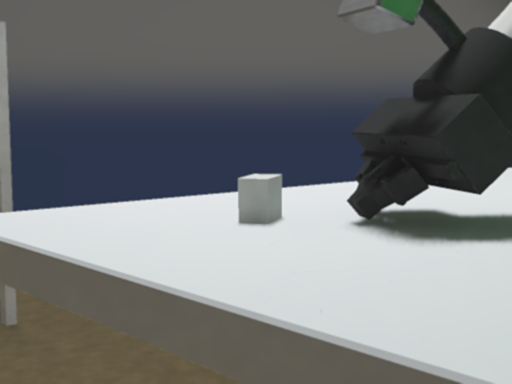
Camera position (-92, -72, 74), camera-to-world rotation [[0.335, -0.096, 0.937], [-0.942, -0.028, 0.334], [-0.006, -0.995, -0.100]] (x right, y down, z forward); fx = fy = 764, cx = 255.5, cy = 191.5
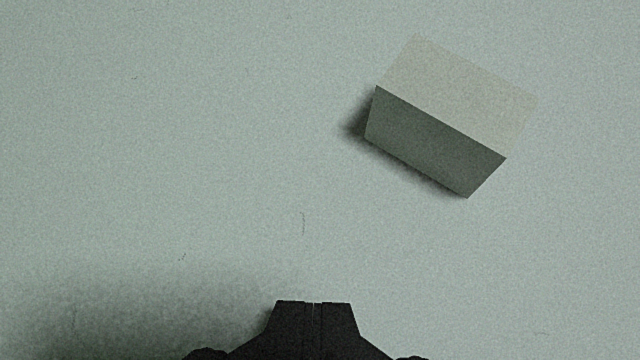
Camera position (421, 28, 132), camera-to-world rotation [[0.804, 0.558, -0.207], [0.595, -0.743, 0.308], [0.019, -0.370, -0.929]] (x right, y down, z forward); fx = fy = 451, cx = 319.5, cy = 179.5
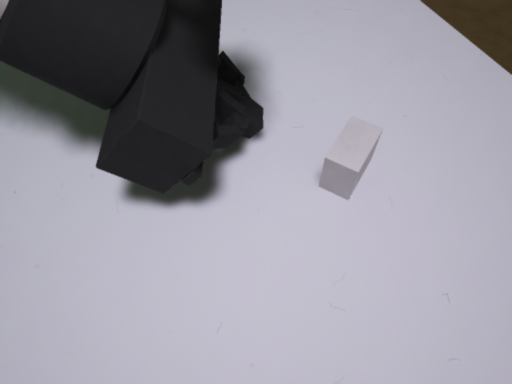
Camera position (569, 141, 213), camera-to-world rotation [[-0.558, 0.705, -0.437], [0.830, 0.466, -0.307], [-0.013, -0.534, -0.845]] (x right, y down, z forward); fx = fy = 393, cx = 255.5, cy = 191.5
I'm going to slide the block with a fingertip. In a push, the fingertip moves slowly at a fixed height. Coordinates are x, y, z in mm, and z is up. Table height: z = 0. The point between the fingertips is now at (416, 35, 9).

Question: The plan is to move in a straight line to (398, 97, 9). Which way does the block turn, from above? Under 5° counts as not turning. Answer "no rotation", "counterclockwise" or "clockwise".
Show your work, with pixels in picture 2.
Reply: The push goes from (312, 323) to (385, 120).
In picture 2, it goes mostly up.
The center of mass is at (442, 120). Projected to the push's height, it's at (437, 130).
The push's line passes left of the center of mass.
Pushing up, left of the center of mass, turns it clockwise.
Answer: clockwise
